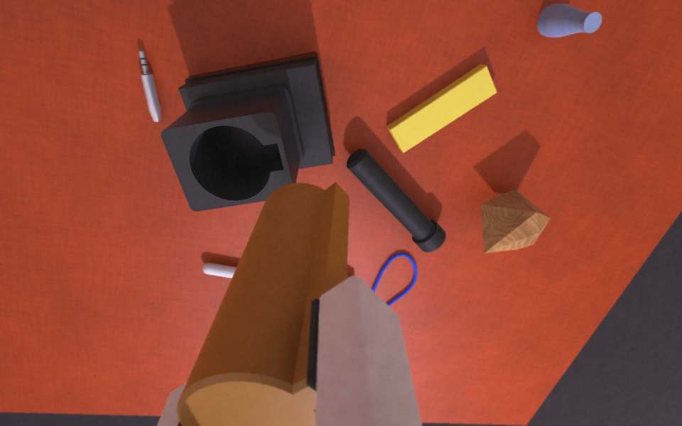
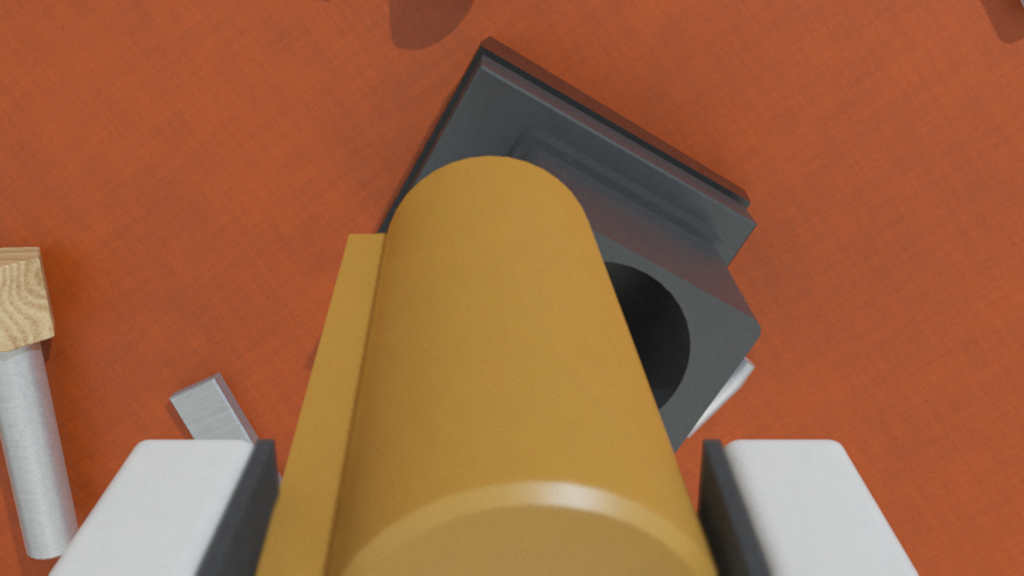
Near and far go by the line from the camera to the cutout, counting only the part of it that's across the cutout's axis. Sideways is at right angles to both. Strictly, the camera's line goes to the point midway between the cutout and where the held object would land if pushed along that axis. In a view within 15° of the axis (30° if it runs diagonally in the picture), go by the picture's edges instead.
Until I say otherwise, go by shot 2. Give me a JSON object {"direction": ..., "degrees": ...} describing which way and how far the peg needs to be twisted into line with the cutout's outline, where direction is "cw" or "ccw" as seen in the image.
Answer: {"direction": "cw", "degrees": 30}
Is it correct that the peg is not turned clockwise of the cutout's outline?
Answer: Yes
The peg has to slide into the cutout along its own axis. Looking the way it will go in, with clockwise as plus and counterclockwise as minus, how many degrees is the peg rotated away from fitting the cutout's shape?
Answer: -30°
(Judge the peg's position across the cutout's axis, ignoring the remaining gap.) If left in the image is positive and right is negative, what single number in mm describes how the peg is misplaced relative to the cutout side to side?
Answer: +17.8 mm
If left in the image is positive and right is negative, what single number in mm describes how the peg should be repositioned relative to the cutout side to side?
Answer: -17.8 mm
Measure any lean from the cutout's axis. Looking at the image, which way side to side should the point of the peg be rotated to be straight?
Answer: Right
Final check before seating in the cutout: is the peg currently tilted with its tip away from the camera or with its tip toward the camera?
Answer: It is tilted with its tip 2° toward the camera.
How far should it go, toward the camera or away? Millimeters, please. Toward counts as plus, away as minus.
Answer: -33.9 mm
